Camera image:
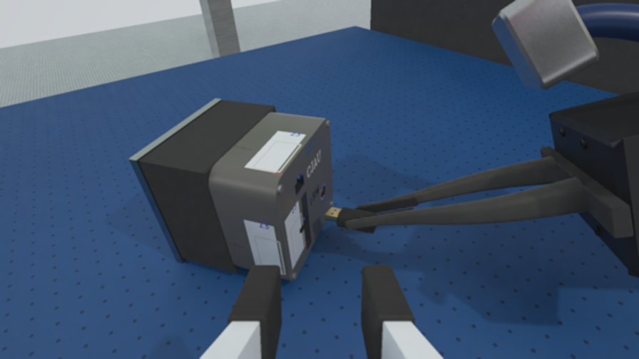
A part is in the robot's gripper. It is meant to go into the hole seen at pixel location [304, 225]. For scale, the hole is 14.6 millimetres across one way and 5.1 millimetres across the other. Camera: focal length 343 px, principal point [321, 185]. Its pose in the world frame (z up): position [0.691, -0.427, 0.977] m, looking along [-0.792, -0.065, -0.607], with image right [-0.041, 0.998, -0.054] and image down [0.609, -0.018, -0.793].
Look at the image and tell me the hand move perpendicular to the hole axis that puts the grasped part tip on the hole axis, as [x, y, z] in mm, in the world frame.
[14.3, -4.6, 0.4]
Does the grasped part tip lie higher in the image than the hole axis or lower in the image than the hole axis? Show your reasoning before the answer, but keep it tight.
Tip at [327, 213], hole at [304, 225]
Gap along the axis ≈ 10.7 mm
Pushed straight in, it lands at [312, 210]
Its miss has a component of 15.9 px toward the top of the picture
Scale that way ≈ 1.52 px/mm
Offset = 15.9 / 1.52 = 10.5 mm
Answer: higher
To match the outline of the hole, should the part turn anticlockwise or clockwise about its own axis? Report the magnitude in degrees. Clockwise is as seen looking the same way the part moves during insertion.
anticlockwise, 19°
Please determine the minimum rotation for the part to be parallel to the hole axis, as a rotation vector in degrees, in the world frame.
[0, 0, 0]
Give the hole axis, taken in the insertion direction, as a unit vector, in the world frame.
[-0.31, -0.95, 0.00]
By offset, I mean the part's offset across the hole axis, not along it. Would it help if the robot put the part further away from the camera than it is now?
No
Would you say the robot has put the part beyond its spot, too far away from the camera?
Yes
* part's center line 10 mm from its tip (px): [341, 216]
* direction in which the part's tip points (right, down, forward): [-0.94, -0.17, 0.31]
